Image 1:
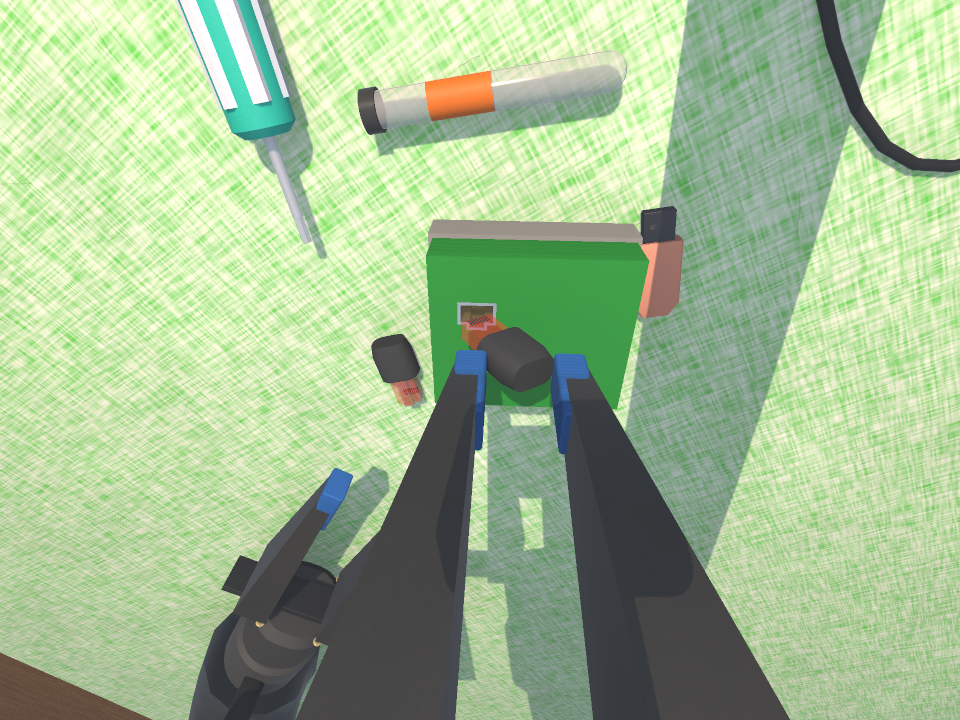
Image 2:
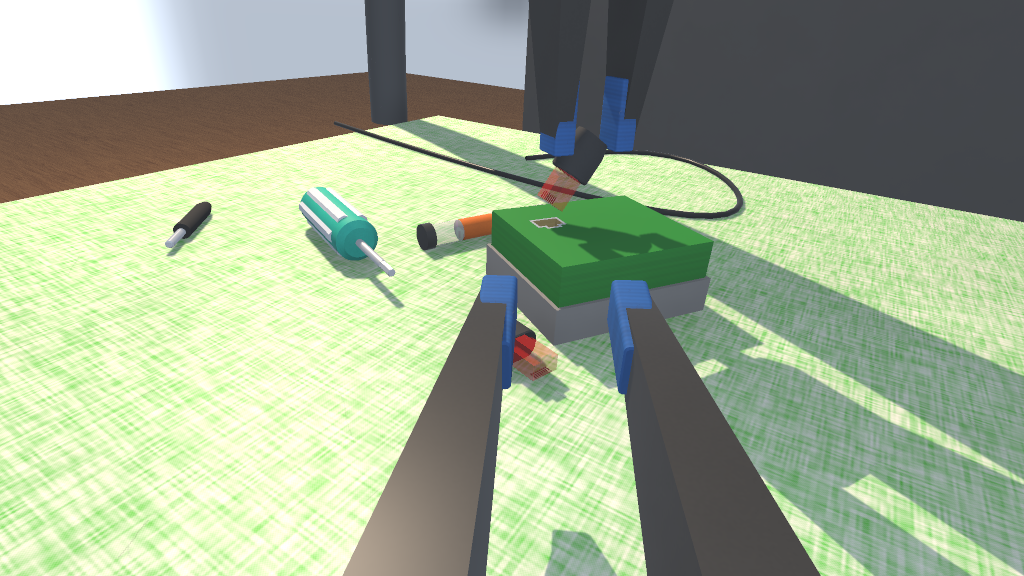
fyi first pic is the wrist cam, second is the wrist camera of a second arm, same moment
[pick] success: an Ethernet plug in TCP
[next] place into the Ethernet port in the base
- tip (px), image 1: (475, 326)
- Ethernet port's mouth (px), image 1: (476, 314)
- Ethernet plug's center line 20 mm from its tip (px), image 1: (507, 352)
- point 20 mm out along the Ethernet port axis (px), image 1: (473, 343)
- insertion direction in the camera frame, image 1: [0.05, -0.56, 0.82]
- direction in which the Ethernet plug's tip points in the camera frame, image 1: [-0.53, -0.47, 0.71]
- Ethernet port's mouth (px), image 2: (547, 222)
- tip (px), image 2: (549, 203)
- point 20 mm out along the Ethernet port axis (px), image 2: (551, 178)
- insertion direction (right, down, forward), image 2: [-0.05, 0.88, 0.46]
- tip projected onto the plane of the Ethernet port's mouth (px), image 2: (547, 222)
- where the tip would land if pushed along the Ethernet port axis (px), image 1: (476, 314)

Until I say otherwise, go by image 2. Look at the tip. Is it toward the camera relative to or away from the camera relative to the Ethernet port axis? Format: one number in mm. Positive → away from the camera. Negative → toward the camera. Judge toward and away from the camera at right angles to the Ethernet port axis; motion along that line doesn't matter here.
0.0

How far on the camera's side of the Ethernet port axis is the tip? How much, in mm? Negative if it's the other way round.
0.0

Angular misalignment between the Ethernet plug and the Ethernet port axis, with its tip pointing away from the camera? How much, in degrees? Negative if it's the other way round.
-20

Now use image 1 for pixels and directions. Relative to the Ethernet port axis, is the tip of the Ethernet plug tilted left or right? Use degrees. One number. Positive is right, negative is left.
-34
